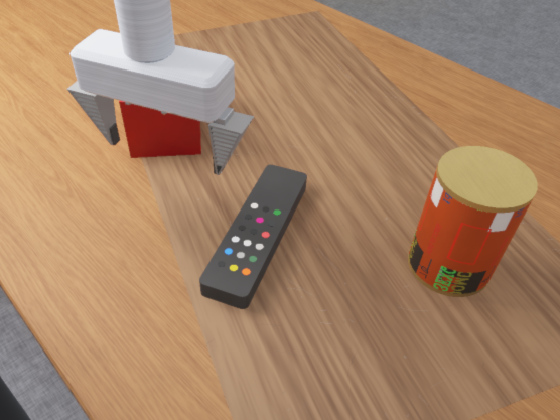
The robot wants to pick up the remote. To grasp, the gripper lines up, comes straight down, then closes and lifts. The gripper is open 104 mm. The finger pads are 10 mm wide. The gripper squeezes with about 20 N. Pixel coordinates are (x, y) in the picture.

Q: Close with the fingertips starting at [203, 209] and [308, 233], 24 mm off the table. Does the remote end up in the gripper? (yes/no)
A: no
